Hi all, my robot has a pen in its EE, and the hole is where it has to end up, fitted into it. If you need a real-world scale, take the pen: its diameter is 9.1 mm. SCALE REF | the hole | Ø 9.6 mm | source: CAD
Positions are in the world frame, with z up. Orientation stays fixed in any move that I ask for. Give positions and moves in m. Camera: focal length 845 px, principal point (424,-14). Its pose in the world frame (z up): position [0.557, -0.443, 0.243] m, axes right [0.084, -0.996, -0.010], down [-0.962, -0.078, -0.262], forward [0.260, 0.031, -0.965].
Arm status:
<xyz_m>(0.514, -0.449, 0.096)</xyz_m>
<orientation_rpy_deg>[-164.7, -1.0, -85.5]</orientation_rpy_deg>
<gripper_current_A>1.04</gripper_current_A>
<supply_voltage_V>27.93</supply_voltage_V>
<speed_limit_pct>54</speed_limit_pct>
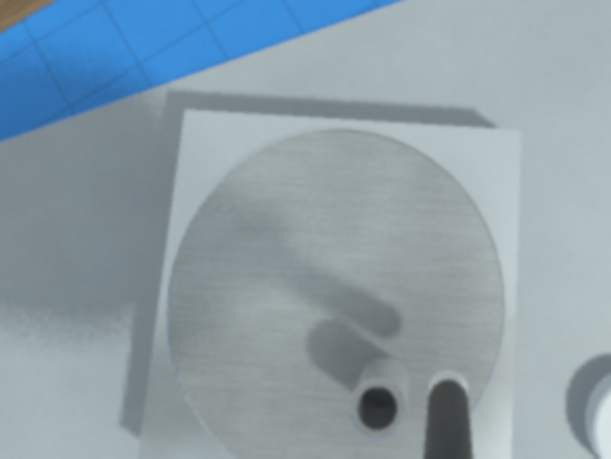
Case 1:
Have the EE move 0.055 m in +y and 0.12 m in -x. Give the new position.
(0.394, -0.394, 0.096)
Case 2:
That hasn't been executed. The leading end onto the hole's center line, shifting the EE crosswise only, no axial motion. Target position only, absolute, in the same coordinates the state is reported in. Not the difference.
(0.508, -0.433, 0.096)
